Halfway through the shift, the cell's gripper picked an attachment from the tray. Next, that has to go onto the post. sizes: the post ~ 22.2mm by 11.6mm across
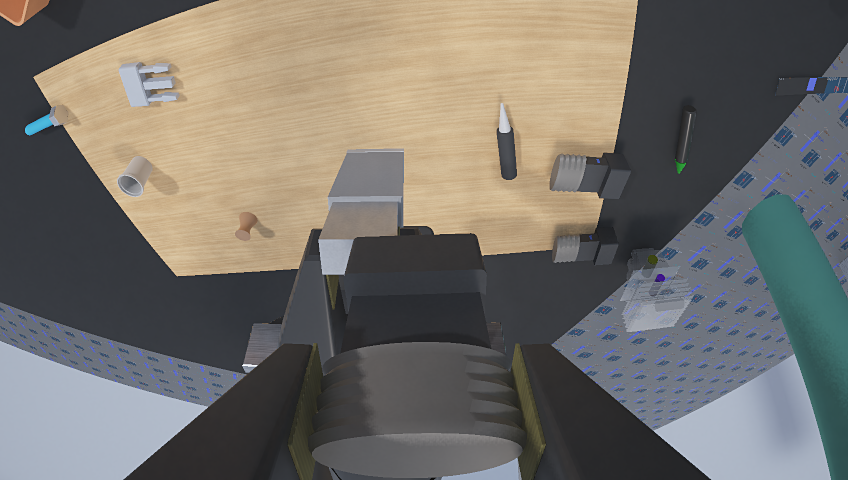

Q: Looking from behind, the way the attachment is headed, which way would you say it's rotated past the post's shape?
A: Counterclockwise.
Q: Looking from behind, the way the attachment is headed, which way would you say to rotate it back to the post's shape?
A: Clockwise.
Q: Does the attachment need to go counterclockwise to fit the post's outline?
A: No
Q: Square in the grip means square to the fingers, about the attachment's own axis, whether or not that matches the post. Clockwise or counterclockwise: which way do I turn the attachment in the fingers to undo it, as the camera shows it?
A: clockwise
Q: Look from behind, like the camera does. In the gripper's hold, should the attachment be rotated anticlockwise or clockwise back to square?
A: It should be rotated clockwise by 2 degrees.
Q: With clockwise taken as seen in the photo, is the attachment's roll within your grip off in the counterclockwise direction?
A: Yes
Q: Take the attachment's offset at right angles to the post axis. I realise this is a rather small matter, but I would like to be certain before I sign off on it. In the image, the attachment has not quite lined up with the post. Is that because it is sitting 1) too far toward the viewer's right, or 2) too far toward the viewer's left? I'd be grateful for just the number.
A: 1
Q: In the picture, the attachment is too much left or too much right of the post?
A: Too much right
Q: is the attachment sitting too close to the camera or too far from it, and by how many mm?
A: too close to the camera, 1.7 mm
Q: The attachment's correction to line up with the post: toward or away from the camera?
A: Away
